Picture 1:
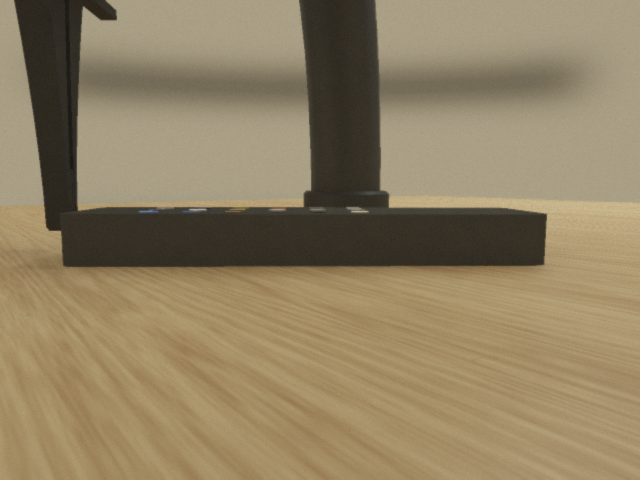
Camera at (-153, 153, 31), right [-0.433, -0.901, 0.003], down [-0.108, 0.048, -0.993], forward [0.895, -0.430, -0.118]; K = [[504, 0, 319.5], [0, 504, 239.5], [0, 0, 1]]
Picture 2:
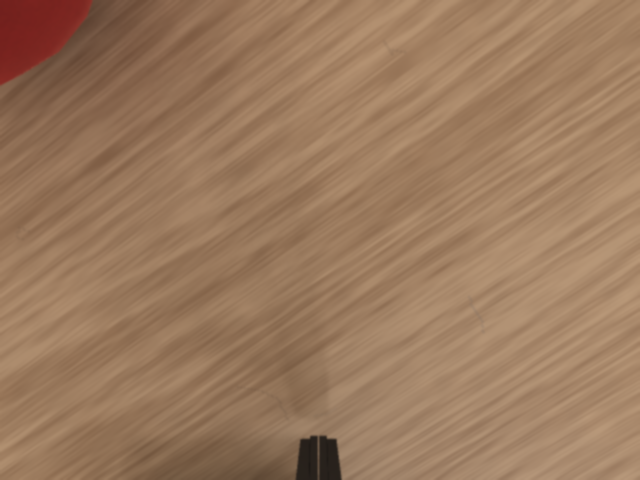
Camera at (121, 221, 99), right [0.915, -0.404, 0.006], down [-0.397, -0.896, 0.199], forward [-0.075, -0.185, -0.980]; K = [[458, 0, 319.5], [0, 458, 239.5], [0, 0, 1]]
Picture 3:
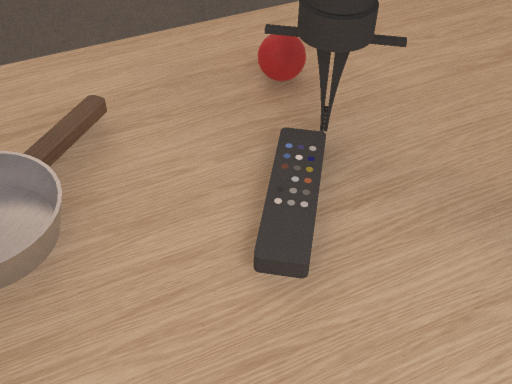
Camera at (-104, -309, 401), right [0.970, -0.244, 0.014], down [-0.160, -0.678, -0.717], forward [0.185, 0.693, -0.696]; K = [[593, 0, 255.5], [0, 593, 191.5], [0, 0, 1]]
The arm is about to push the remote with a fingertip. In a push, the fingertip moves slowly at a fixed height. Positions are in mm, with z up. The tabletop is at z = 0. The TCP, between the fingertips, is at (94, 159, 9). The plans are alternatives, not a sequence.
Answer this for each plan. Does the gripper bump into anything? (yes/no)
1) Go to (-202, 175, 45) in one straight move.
yes
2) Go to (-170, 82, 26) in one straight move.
yes
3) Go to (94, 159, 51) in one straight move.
no
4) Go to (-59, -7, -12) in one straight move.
yes
